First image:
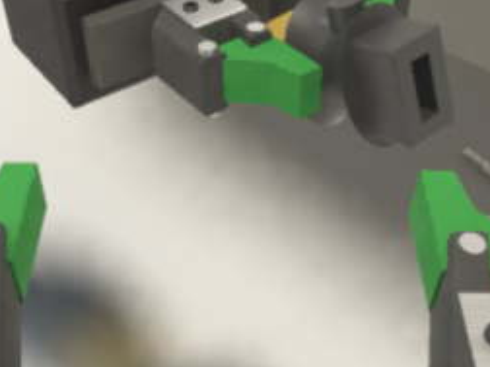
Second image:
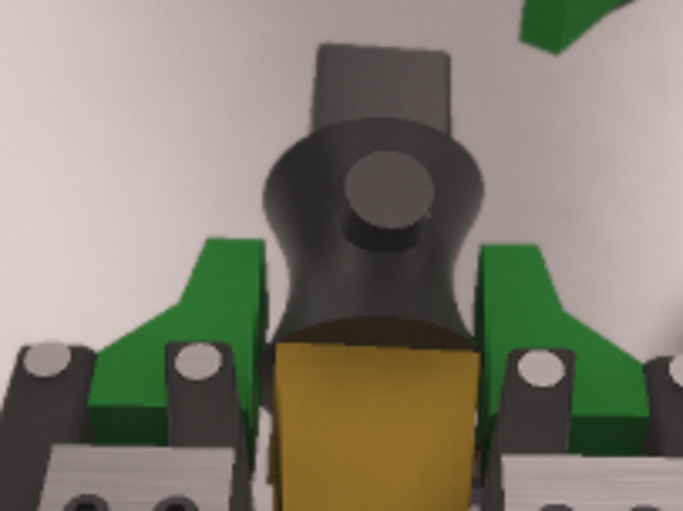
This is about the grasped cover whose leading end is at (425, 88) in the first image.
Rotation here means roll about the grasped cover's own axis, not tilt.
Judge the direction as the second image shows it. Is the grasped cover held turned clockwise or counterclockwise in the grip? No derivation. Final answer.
clockwise
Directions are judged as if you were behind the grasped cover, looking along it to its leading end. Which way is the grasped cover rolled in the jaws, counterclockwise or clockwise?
clockwise
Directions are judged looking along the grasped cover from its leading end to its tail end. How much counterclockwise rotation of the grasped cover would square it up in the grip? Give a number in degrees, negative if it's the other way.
-5
